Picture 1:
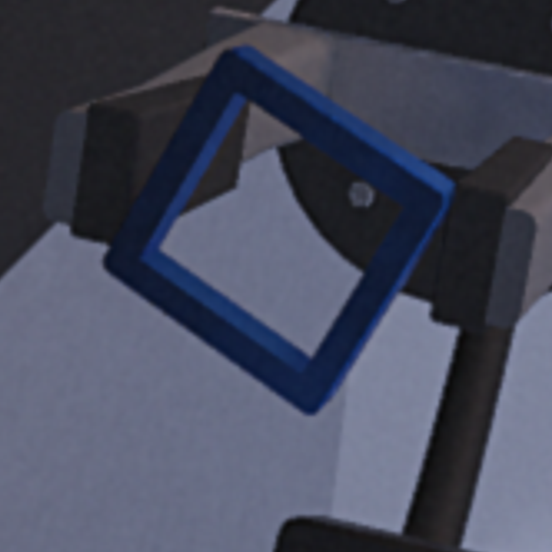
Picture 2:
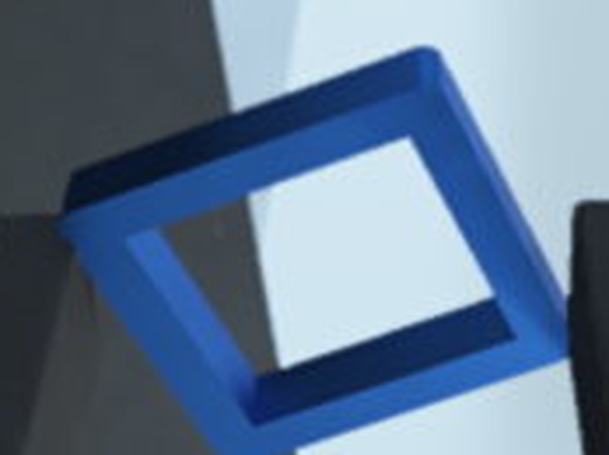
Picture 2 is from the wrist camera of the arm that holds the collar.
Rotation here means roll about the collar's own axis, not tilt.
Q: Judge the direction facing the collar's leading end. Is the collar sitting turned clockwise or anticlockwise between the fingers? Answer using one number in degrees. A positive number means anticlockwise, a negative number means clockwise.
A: -21

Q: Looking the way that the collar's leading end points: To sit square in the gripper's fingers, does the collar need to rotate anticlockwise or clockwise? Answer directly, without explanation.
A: Clockwise

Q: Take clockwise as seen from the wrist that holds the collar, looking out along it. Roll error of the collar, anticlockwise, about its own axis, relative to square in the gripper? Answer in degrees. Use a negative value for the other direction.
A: 21

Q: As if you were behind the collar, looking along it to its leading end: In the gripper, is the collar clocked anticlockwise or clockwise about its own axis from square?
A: Anticlockwise
